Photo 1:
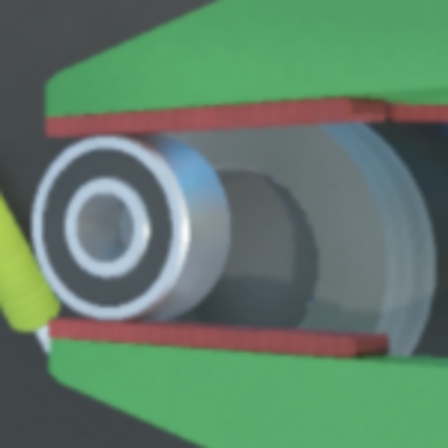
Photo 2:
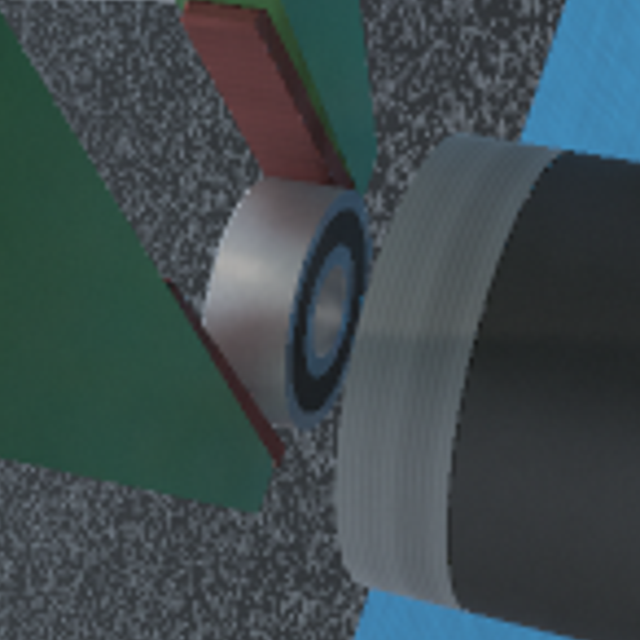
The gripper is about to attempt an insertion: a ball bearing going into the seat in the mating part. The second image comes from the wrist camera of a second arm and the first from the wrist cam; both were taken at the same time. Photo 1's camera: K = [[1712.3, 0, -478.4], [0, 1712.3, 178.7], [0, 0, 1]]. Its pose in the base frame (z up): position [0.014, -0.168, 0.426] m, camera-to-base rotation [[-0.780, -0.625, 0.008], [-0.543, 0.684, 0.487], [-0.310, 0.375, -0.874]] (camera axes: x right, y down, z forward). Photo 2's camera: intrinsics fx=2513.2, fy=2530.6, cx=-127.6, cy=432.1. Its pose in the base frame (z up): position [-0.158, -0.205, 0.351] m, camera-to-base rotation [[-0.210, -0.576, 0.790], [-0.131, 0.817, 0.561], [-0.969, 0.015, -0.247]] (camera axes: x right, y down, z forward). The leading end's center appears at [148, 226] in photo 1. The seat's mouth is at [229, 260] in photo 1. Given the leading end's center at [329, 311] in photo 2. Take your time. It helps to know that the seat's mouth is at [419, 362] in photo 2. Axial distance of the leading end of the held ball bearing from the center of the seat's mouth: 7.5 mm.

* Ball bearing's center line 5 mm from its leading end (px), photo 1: [110, 227]
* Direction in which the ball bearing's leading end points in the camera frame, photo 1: [0.84, 0.00, 0.54]
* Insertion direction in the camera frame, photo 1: [0.85, 0.01, 0.53]
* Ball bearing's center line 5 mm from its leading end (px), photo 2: [258, 297]
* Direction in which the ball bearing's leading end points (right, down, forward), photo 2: [0.87, 0.21, -0.45]
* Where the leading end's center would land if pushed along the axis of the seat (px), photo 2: [440, 333]
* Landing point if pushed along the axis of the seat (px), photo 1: [204, 226]
